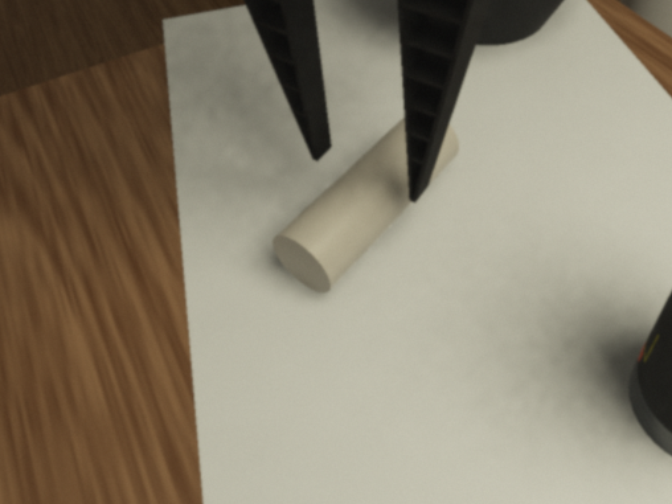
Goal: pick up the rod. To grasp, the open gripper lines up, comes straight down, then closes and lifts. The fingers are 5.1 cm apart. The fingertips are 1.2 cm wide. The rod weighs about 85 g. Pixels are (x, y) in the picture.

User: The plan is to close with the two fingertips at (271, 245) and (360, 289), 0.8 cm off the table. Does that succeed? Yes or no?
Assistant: Yes
